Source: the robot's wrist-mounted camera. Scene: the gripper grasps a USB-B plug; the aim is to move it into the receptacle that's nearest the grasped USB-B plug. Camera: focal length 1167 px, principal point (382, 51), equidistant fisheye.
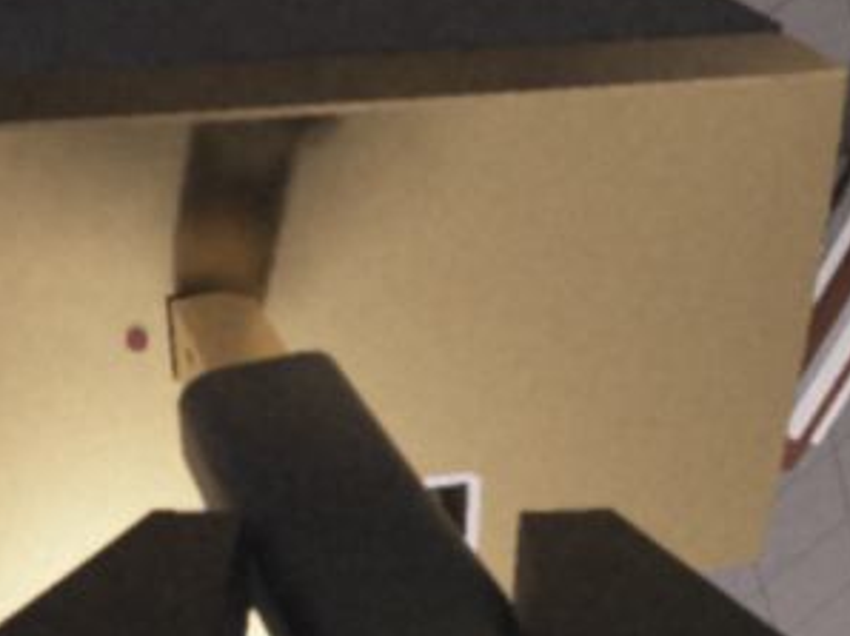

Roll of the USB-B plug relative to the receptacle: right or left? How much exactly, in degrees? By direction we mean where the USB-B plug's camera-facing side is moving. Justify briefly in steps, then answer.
Across its leading end, its midline runs from (173, 339) to (254, 323)
Matched to the receptacle, that would run from (173, 339) to (254, 323)
So it's rolled about 0°
=> 0°
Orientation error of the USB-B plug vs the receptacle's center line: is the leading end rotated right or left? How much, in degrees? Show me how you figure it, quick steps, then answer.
Leading end at (214, 331)
30 mm back along its center line: (346, 558)
If it were straight, that would be at (247, 562)
The difference has a component of 99.0 px right
At about 15.36 px/mm, that's 99.0 / 15.36 = 6.4 mm
Its back end leans asin(6.4 / 30) = 12° that way, so its leading end points left
=> left, 12°
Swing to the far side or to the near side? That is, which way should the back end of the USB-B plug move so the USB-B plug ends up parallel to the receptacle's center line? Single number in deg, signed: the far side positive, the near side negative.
-3
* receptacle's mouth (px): (214, 335)
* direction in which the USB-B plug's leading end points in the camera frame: [-0.40, -0.31, 0.86]
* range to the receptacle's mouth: 10.3 cm
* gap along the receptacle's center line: 1.0 mm
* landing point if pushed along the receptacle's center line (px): (213, 325)
